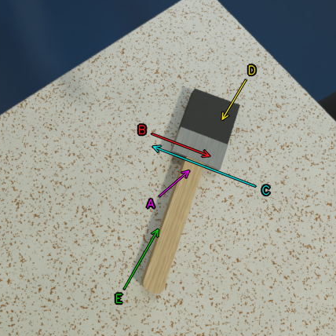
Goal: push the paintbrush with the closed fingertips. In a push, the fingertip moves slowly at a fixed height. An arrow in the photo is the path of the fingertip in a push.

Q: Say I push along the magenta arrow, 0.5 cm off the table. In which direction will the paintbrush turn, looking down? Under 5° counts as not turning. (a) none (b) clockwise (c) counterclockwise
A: c
